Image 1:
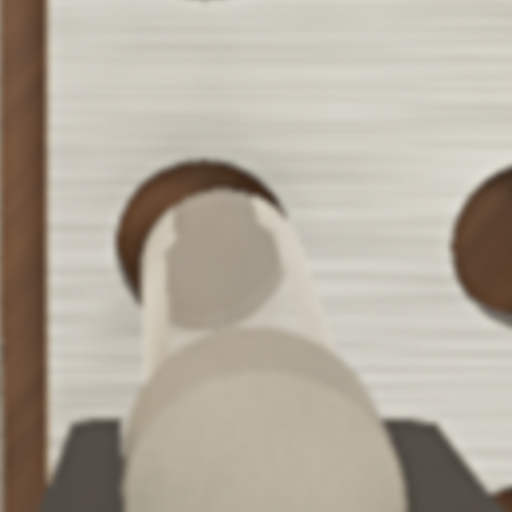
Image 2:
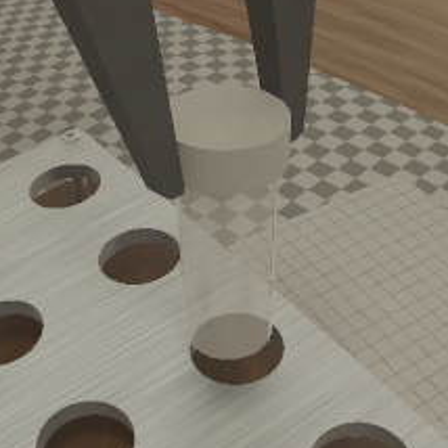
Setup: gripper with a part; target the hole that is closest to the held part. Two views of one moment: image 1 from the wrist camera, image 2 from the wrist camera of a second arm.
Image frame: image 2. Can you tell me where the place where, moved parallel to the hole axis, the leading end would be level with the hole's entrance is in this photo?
(229, 350)

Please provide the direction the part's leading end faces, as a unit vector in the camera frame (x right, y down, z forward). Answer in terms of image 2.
[-0.01, 0.63, 0.78]

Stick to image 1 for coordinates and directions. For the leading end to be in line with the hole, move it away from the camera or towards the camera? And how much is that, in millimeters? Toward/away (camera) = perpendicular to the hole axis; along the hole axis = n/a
0.7 mm towards

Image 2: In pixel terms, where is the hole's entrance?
(236, 347)

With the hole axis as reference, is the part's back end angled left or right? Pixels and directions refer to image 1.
Left

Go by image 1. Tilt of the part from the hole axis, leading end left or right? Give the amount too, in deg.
2° right

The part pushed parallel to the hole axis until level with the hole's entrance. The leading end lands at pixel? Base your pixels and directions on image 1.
(217, 247)

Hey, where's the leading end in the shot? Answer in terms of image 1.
(223, 267)

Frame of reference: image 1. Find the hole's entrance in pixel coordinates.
(202, 245)

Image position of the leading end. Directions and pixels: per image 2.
(228, 330)

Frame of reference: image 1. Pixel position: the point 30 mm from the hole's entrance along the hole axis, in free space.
(227, 344)

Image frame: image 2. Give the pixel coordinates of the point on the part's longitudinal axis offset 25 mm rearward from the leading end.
(227, 243)

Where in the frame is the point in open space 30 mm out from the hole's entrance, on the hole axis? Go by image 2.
(232, 249)

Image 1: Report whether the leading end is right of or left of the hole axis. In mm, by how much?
1.7 mm right

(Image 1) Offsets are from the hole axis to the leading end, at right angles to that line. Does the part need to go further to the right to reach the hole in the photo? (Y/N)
N

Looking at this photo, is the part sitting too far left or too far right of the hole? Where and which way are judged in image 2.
It's sitting too far left.
